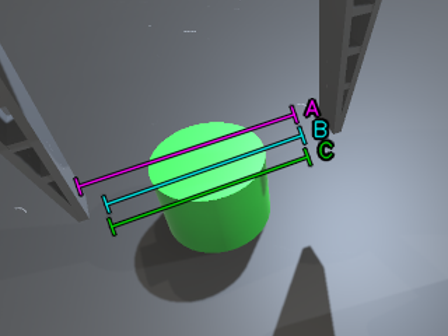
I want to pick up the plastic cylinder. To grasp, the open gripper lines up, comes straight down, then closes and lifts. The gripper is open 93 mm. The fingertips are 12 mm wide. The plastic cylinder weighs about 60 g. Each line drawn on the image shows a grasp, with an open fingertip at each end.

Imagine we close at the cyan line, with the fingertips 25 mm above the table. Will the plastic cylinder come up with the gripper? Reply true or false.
true
